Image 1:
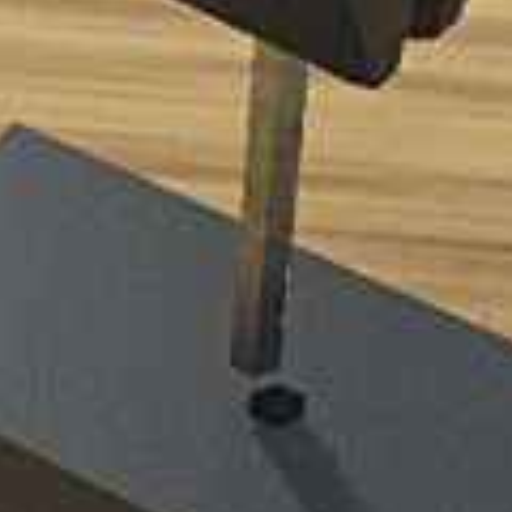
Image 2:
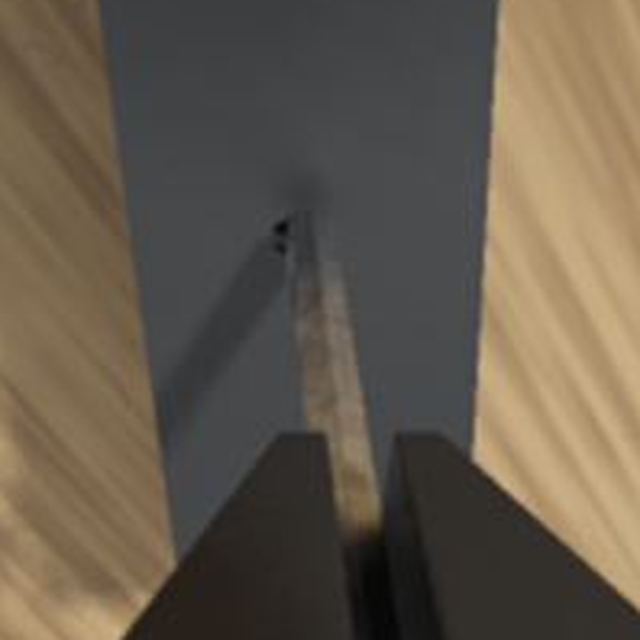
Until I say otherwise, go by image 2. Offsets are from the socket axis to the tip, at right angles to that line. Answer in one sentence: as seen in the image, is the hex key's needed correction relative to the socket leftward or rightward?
Its needed correction is leftward.
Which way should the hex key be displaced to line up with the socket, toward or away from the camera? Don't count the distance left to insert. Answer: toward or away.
away
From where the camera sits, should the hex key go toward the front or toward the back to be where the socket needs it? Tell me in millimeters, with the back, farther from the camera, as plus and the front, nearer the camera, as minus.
+2 mm
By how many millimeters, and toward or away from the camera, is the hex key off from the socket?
2 mm toward the camera.
